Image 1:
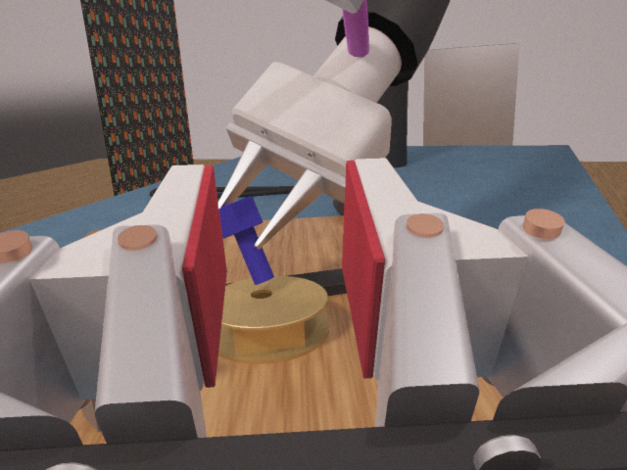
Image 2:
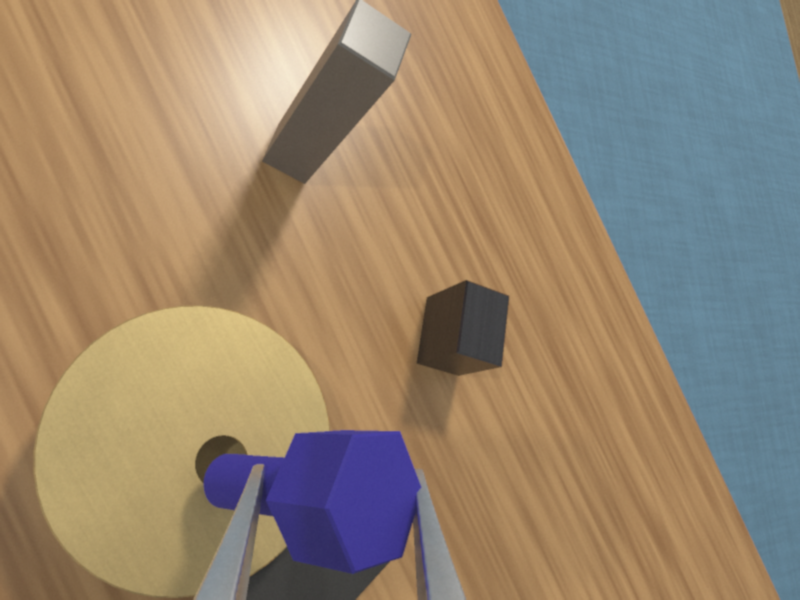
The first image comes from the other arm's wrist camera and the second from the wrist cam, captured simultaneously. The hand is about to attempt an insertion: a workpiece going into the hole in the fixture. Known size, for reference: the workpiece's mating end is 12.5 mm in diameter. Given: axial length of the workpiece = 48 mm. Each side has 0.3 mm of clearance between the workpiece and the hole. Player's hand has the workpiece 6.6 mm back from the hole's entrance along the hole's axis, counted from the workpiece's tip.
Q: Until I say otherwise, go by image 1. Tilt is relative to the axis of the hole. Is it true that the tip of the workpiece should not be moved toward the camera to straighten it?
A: Yes

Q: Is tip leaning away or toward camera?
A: toward

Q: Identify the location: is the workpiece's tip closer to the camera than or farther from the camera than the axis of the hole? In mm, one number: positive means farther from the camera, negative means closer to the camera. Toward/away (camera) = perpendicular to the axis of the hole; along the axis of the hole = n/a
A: 3.5

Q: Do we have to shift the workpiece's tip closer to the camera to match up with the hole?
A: Yes
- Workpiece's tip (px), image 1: [264, 280]
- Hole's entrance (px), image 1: [261, 294]
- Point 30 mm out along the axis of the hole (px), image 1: [257, 244]
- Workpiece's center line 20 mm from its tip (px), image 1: [251, 249]
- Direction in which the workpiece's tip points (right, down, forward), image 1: [0.37, 0.92, 0.07]
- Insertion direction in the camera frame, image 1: [0.05, 0.95, 0.30]
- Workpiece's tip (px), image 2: [226, 480]
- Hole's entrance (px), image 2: [222, 461]
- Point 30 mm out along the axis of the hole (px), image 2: [253, 463]
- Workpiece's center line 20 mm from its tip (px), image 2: [281, 487]
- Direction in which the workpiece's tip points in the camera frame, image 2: [-0.77, 0.12, 0.62]
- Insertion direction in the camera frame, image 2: [-0.47, 0.22, 0.85]
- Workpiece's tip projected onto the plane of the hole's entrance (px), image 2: [220, 479]
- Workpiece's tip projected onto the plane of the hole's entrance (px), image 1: [265, 291]
